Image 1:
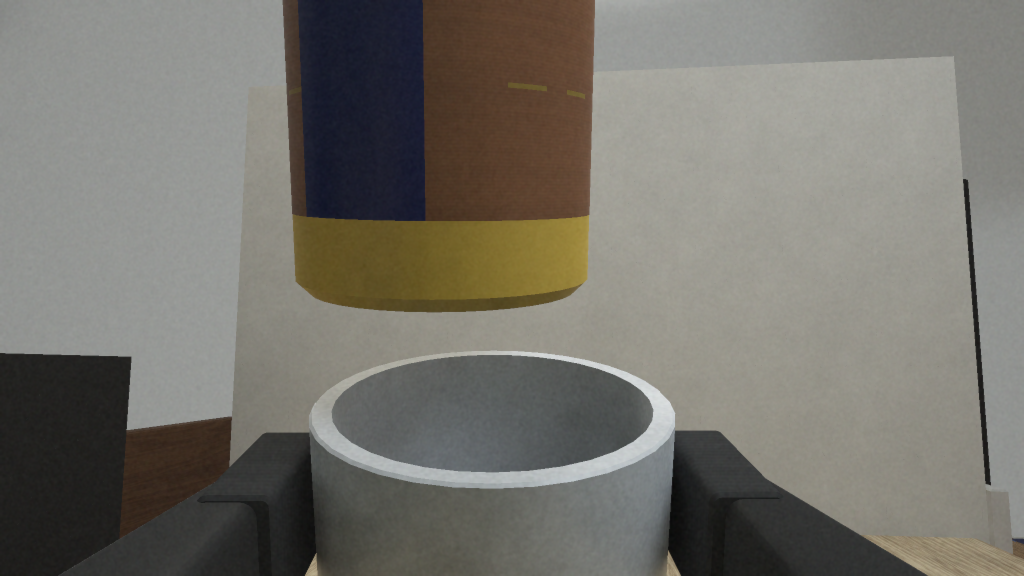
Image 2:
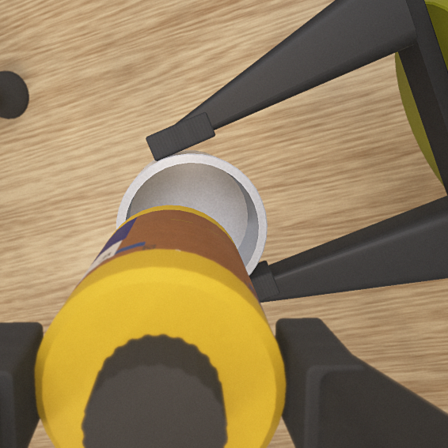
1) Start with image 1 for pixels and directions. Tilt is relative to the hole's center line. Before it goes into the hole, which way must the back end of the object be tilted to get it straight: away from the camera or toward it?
The back end must be tilted 2.0° toward the camera.
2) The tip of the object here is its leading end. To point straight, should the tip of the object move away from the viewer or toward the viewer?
away
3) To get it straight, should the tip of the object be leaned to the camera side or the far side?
Lean it 2.0° to the far side.
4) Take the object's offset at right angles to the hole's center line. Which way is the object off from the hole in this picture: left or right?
left
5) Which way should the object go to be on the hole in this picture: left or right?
right
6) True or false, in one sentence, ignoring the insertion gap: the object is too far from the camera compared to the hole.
True, it is too far from the camera.
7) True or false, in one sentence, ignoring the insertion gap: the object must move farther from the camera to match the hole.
False, it must not move farther from the camera.
